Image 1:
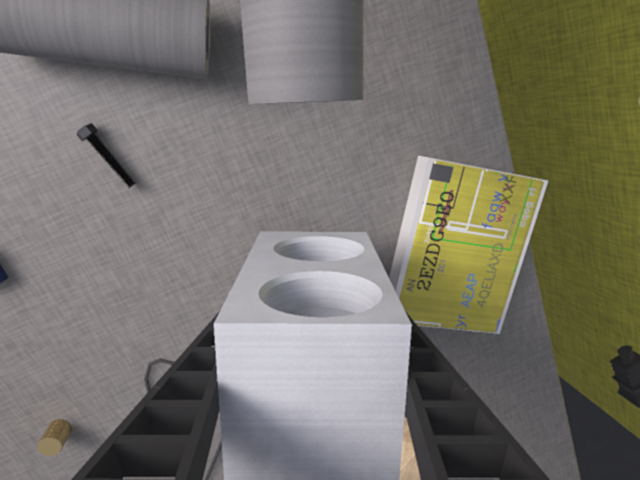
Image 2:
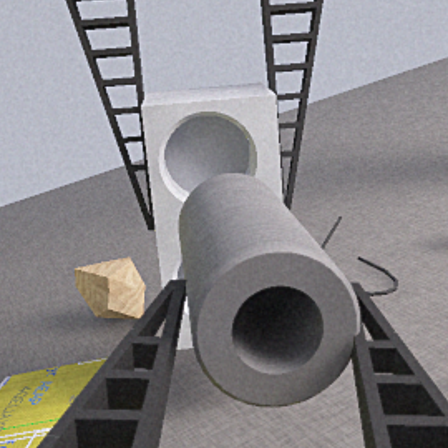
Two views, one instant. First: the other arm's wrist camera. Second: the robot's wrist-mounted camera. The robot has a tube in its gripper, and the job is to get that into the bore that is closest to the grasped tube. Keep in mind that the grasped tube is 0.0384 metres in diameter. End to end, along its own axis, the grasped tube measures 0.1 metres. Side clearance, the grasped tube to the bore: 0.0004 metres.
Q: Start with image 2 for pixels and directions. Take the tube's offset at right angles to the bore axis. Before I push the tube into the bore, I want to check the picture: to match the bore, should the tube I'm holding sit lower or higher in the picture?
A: higher
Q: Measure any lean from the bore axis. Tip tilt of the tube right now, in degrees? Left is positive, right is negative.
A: +2°
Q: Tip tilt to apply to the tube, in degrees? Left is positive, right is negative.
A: -2°
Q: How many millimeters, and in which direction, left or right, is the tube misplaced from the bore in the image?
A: 6.2 mm, right
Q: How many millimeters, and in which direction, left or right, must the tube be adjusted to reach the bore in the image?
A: 6.2 mm, left
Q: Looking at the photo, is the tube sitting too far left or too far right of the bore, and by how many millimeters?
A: Too far right, 6.2 mm
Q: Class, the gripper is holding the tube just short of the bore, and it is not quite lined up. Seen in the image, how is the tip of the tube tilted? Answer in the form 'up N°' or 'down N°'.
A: down 3°
